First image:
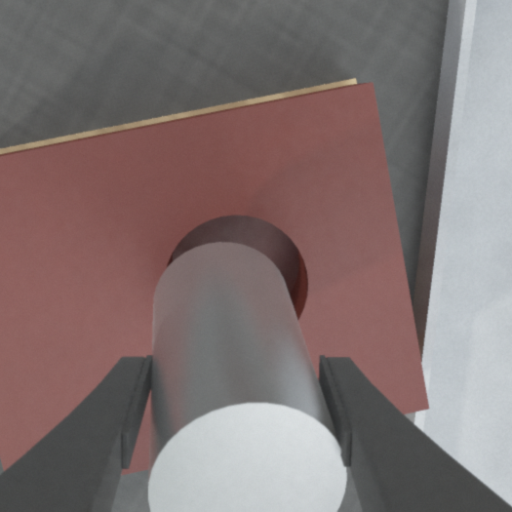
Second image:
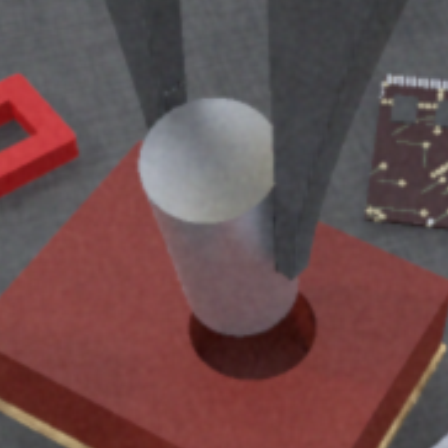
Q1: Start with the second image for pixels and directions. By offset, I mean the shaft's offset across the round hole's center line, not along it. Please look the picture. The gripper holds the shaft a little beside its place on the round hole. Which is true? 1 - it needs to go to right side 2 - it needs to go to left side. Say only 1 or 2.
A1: 1
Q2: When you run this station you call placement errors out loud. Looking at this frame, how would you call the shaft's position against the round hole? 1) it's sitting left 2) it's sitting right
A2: 1
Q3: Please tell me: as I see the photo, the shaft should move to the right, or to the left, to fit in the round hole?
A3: To the right
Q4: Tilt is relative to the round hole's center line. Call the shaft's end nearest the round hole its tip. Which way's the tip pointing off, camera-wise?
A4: Away from the camera.
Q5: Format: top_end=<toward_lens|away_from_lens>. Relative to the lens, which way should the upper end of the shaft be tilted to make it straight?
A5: top_end=away_from_lens
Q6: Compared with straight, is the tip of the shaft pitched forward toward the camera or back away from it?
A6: The tip is pitched back away from the camera.
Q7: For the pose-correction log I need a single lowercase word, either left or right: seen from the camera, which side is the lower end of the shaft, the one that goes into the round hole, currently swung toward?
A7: right
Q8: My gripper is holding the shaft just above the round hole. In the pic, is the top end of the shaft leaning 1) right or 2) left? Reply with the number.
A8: 2
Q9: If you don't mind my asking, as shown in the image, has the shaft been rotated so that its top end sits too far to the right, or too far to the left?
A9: Its top end sits 5° too far to the left.
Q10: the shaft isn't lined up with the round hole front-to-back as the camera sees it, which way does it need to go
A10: forward, toward the camera
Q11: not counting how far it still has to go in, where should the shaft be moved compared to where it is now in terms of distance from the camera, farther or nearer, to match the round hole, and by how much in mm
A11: nearer, 2 mm
